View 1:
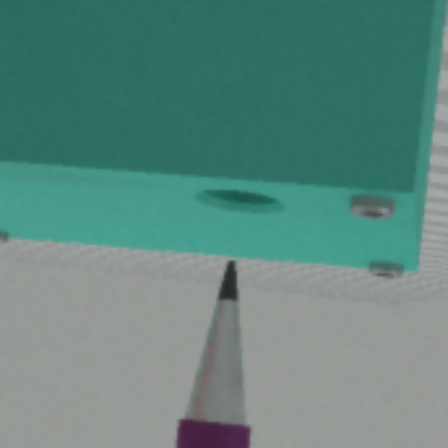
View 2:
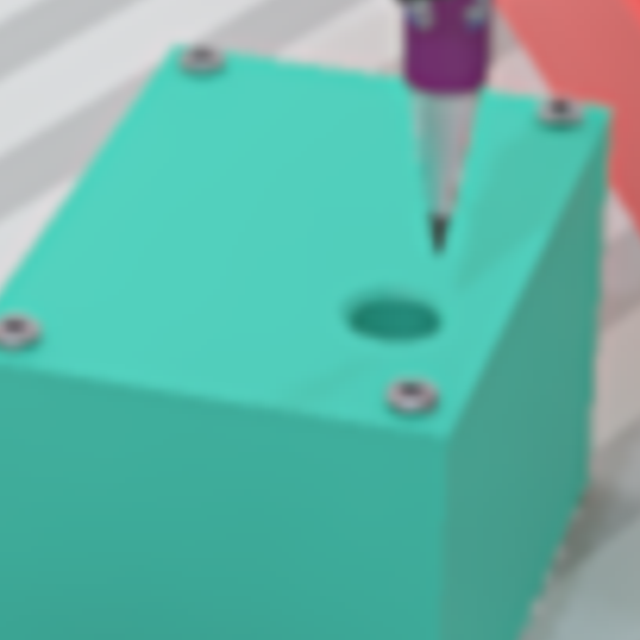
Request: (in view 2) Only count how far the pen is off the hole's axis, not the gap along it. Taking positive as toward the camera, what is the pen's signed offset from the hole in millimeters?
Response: +1.8 mm
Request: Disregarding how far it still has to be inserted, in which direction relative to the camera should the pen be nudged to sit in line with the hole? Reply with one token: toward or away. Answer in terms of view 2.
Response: away
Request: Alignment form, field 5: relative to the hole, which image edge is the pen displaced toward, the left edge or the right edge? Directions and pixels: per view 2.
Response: Right edge
